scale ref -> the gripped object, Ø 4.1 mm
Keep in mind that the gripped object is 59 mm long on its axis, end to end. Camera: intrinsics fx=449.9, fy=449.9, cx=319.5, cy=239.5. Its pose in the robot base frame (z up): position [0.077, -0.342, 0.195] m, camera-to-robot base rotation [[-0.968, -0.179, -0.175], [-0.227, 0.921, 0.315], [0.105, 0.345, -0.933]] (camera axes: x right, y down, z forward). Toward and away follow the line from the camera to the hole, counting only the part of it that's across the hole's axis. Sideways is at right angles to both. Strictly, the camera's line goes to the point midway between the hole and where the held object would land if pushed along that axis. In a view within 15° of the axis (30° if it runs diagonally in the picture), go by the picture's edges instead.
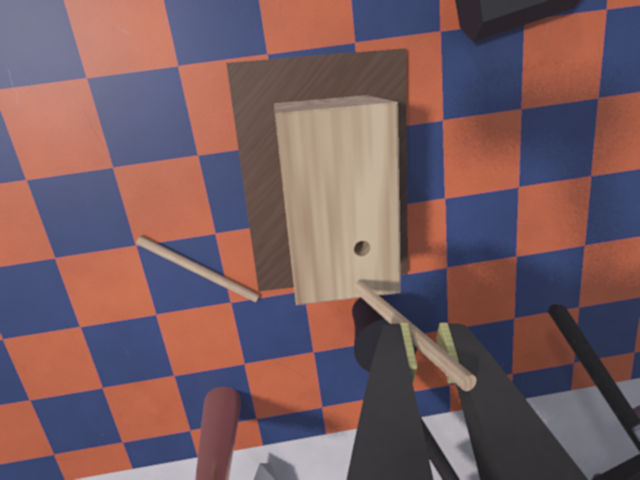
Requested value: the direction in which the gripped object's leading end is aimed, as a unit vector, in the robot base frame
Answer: [0.24, 0.10, -0.97]

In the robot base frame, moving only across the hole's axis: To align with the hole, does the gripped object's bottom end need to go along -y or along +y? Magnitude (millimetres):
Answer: 13.2 mm -y
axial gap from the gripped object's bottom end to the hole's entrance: 2.4 mm

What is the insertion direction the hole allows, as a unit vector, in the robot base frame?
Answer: [0.00, 0.00, -1.00]
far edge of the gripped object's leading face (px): (360, 291)
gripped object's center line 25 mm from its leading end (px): (394, 318)
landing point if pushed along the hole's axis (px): (357, 283)
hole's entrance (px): (362, 248)
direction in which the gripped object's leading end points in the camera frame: [-0.35, -0.28, 0.89]

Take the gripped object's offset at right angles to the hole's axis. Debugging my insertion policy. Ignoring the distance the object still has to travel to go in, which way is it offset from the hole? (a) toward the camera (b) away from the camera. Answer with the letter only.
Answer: b
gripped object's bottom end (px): (358, 286)
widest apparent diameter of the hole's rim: 17 px
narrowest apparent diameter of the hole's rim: 15 px

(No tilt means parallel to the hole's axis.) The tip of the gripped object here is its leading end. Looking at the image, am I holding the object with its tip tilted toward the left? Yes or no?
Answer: Yes

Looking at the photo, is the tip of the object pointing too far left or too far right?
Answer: It's pointing too far left.
